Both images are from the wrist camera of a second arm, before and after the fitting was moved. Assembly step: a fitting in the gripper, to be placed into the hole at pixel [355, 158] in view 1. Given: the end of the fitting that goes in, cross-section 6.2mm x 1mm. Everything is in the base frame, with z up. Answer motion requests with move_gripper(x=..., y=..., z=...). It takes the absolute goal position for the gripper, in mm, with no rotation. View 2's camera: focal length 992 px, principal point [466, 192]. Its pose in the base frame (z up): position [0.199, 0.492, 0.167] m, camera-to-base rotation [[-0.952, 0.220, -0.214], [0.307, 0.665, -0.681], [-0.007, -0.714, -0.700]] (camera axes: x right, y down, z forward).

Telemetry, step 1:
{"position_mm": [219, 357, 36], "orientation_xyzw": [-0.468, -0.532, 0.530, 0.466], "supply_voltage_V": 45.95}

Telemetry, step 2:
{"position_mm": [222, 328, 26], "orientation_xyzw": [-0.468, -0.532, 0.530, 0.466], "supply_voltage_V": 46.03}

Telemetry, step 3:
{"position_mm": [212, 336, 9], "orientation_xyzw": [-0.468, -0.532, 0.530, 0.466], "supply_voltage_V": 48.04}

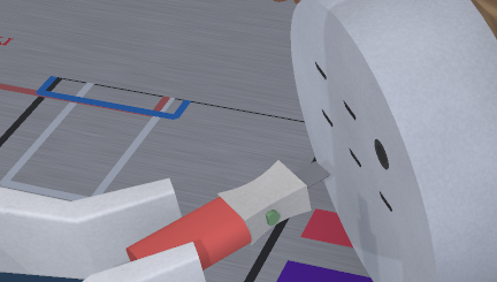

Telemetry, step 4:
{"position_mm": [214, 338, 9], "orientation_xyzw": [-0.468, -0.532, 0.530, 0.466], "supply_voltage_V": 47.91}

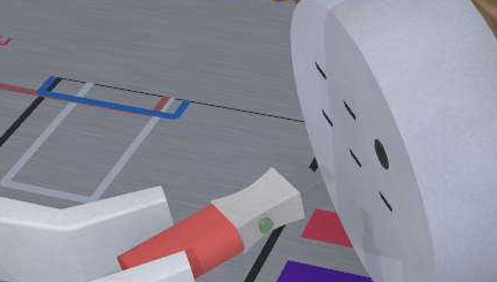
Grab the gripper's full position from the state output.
[214, 338, 9]
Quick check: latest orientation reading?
[-0.468, -0.532, 0.530, 0.466]
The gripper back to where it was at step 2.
move_gripper(x=222, y=328, z=26)
